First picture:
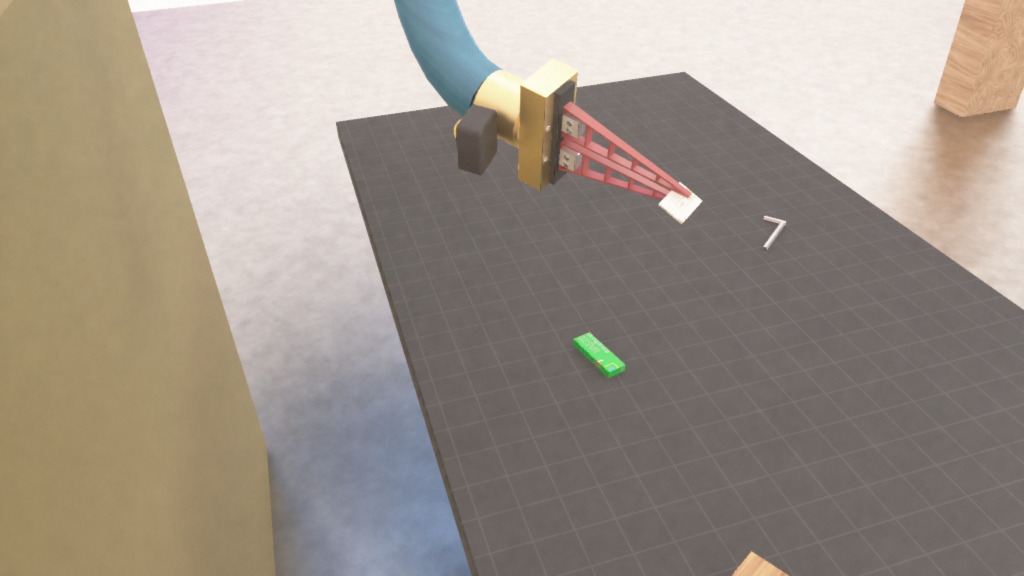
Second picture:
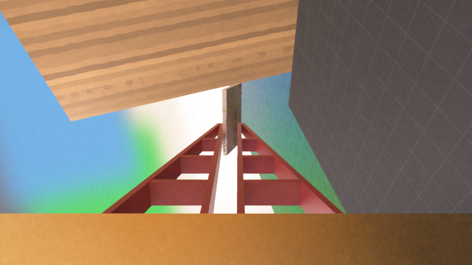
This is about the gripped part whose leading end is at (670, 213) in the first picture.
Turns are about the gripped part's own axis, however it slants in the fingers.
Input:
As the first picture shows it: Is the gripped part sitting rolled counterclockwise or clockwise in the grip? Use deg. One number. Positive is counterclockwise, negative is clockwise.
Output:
-17
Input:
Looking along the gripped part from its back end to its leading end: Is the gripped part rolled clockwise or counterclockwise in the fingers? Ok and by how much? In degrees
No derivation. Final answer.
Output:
counterclockwise, 17°
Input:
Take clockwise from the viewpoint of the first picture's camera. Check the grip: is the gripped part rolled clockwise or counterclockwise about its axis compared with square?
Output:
clockwise
